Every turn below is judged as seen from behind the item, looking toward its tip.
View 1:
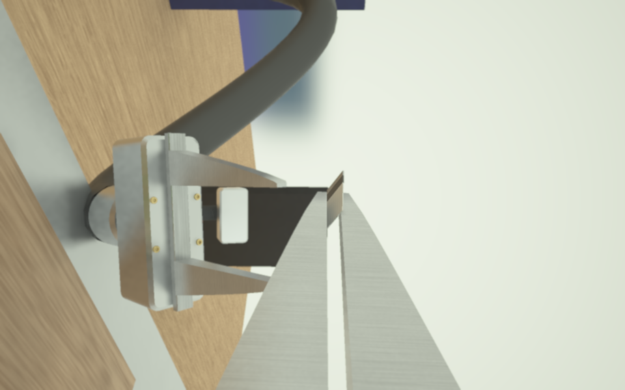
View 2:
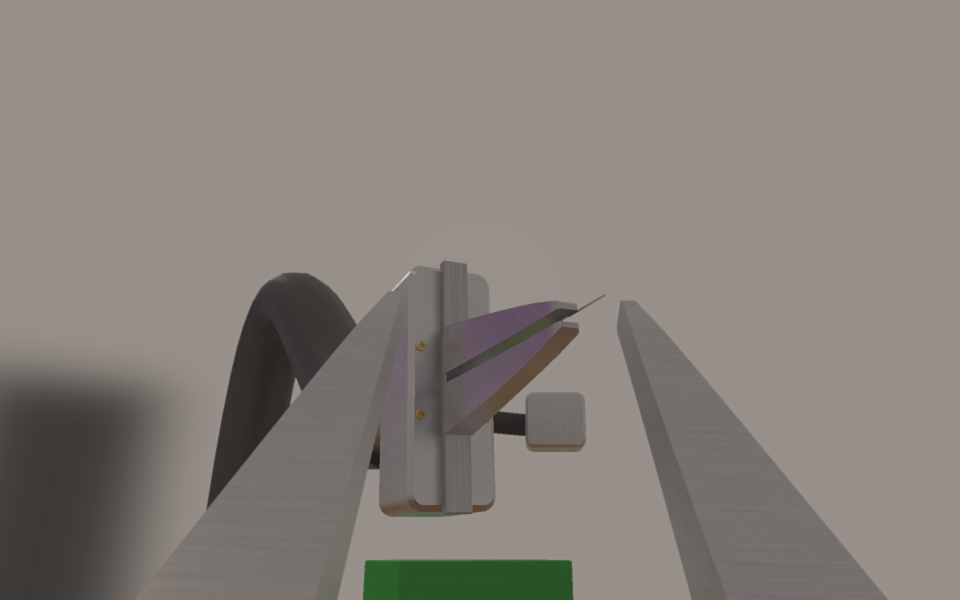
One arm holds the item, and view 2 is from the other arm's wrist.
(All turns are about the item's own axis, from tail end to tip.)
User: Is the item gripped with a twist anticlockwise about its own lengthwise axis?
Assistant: no
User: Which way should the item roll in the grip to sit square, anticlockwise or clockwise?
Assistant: anticlockwise
